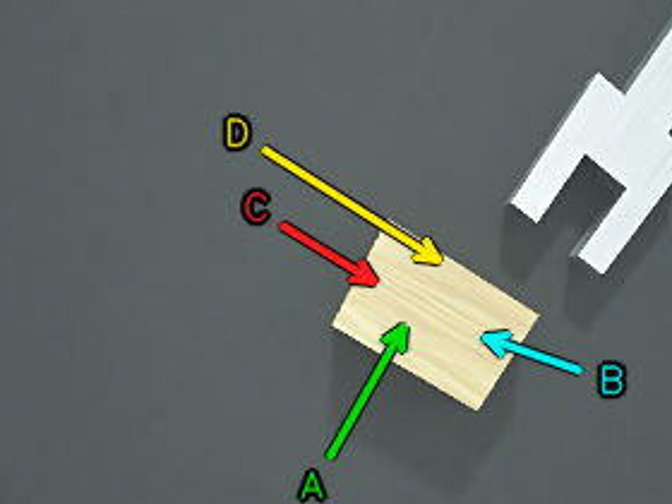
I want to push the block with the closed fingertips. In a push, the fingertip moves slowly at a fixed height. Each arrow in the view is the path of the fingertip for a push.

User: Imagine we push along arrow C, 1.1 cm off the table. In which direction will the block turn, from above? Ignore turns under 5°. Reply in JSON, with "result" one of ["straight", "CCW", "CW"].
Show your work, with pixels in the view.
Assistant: The push goes from [283, 226] to [373, 281].
In the view, it goes mostly right.
The center of mass is at [431, 318].
The push's line passes through the center of mass.
Pushing right, through the center of mass, slides it with almost no turn.
Answer: {"result": "straight"}
